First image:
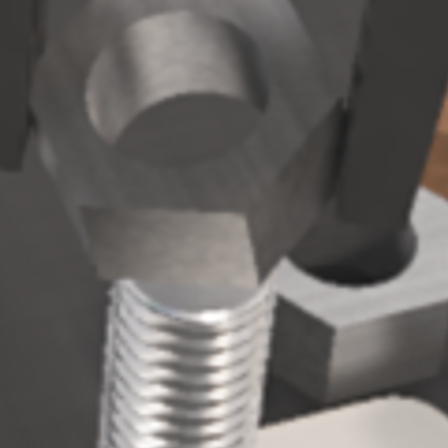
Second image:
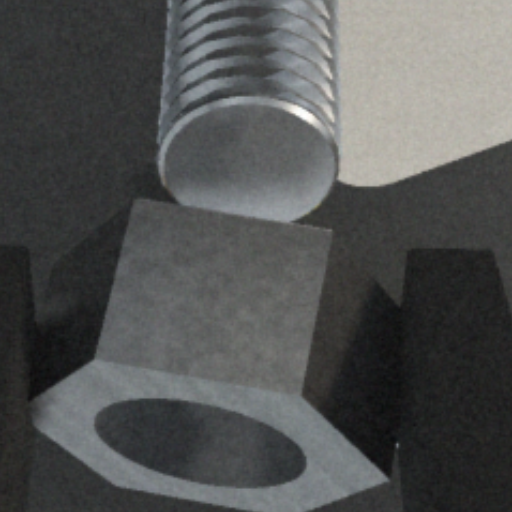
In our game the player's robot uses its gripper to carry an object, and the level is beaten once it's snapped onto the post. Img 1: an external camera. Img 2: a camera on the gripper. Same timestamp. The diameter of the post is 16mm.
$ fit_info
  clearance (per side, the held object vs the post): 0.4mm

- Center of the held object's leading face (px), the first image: (195, 166)
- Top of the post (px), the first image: (196, 259)
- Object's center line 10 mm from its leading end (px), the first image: (183, 109)
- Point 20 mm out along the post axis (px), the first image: (213, 110)
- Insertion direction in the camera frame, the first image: [0.01, 0.76, 0.65]
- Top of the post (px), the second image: (249, 169)
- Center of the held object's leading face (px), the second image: (233, 291)
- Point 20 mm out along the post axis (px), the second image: (244, 348)
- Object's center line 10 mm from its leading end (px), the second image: (208, 403)
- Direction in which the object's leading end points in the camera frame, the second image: [0.21, -0.90, 0.38]
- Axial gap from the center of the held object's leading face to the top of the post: 13 mm
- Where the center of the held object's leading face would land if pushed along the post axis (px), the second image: (236, 175)
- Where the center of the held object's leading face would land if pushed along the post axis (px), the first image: (185, 263)
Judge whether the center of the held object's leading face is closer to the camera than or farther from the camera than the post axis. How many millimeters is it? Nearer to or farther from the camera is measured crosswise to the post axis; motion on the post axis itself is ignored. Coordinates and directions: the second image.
Farther, 1 mm
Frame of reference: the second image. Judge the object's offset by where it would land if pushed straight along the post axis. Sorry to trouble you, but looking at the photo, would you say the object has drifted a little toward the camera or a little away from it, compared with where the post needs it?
away
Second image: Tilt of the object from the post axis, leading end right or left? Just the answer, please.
Right
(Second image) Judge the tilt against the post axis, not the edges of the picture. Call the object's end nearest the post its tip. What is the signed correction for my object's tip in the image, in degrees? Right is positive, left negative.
-9°
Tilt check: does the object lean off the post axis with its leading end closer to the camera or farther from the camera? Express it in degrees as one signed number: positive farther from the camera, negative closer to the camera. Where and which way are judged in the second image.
-15
